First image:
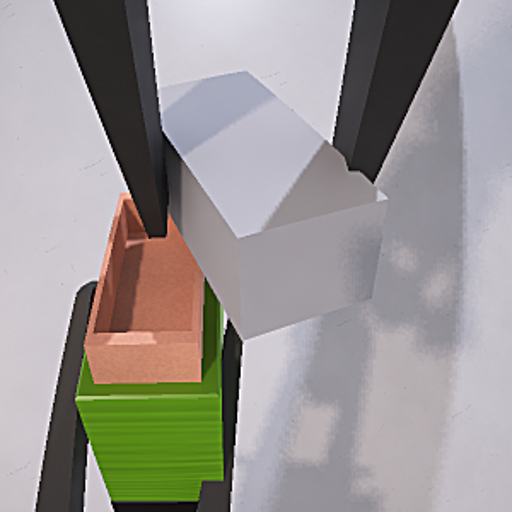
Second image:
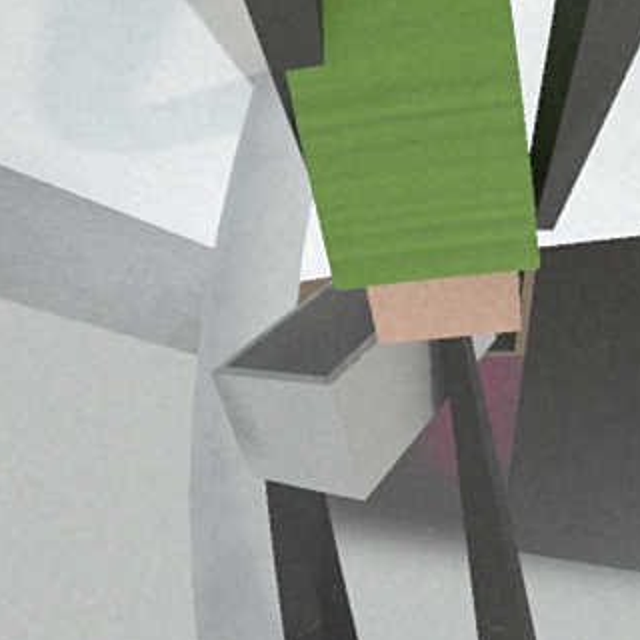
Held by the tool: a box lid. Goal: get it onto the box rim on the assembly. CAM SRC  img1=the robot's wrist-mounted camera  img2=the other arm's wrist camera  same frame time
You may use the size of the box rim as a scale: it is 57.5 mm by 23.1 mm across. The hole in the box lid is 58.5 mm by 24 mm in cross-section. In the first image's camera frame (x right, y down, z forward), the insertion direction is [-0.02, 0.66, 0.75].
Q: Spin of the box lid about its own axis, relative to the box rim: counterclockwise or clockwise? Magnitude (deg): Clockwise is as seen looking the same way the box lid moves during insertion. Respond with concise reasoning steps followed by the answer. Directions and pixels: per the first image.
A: Across its leading end, its midline runs from [187, 246] to [301, 214]
Matched to the box rim, that would run from [183, 231] to [307, 227]
So it's rolled about 22° counterclockwise
Final answer: Counterclockwise, 22°
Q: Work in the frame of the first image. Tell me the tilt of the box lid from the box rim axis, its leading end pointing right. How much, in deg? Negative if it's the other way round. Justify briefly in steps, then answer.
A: Leading end at [245, 229]
20 mm back along its center line: [243, 153]
If it were straight, that would be at [246, 151]
The difference has a component of 3.2 px left
At about 4.84 px/mm, that's 3.2 / 4.84 = 0.7 mm
Its rear end leans asin(0.7 / 20) = 2° that way, so its leading end points right
Final answer: 2
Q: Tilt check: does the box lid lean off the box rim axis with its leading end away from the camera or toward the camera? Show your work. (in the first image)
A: If it were straight, the box lid would be seen about 55° from end-on
It's seen about 52° from end-on
Its rear end leans 55 - 52 = 3° toward the camera, so its leading end points away from the camera
Final answer: Away
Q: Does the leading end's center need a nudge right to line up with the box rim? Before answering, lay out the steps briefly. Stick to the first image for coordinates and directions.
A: Leading end at [245, 229], box rim at [152, 255]
Gap along the axis ≈ 5.8 mm
Pushed straight on, it lands at [245, 249]
Its miss has a component of 93.7 px right
Scale that way ≈ 4.31 px/mm
Offset = 93.7 / 4.31 = 21.7 mm
Final answer: No
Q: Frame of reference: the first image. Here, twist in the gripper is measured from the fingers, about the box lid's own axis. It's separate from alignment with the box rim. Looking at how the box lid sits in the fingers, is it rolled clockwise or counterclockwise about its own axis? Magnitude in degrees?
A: Counterclockwise, 22°
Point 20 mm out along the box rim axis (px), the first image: [143, 181]
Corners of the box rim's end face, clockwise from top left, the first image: [120, 192], [205, 189], [198, 343], [83, 345]
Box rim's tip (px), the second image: [458, 265]
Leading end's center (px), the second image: [358, 300]
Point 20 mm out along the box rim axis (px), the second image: [472, 352]
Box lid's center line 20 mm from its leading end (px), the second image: [379, 383]
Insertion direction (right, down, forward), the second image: [-0.14, -0.84, -0.53]
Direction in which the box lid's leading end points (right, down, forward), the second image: [-0.16, -0.86, -0.49]
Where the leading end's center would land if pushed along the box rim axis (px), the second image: [352, 274]
